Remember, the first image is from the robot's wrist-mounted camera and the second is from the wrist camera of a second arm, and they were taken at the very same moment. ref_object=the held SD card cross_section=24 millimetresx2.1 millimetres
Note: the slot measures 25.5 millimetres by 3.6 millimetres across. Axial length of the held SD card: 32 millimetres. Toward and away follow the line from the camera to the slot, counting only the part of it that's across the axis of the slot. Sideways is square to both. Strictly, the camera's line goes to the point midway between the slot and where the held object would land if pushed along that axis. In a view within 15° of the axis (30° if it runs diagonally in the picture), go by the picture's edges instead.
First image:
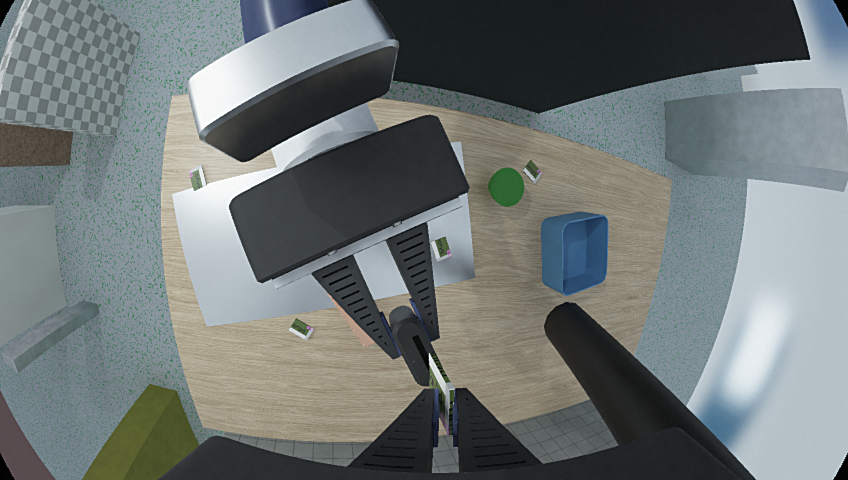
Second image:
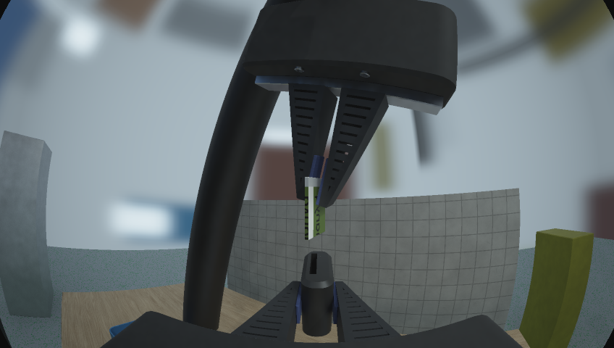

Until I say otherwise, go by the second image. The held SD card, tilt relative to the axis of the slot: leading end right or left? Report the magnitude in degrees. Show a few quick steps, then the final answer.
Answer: Leading end at [315, 235]
30 mm back along its center line: [315, 181]
If it were straight, that would be at [315, 181]
The difference has a component of 0.4 px right
At about 1.85 px/mm, that's 0.4 / 1.85 = 0.2 mm
Its back end leans asin(0.2 / 30) = 0° that way
Answer: 0°
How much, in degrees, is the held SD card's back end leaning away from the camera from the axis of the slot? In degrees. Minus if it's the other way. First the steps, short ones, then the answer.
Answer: If it were straight, the held SD card would be seen about 70° from end-on
It's seen about 77° from end-on
Its back end leans 77 - 70 = 7° away from the camera, so its leading end points towards the camera
Answer: +7
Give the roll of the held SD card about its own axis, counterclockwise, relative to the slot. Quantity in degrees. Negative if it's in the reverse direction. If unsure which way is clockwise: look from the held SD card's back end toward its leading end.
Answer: -22
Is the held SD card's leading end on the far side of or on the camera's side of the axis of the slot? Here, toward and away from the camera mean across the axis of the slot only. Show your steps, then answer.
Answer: The second image: leading end at [315, 235], slot at [313, 262]
The first image: leading end at [431, 374], slot at [424, 356]
Let g be the gap along the axis, d the offset away from the second image's camera, and s the offset to the right in the second image
s ≈ 1.2 mm
In the second image it looks 15.4 mm out along the axis: 0.89 g + 0.46 d = 15.4
In the first image it looks 9.2 mm out along the axis: 0.38 g + 0.92 d + 0.01 s = 9.2
Solving: g = 15.4 mm, d = 3.6 mm
Answer: far side
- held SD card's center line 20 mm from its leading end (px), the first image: [442, 397]
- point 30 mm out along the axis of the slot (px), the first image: [436, 379]
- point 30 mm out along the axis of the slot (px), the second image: [313, 211]
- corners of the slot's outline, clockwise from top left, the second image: [311, 253], [317, 253], [316, 274], [309, 273]
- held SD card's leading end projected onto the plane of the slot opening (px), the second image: [315, 260]
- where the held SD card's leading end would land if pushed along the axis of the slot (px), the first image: [425, 362]
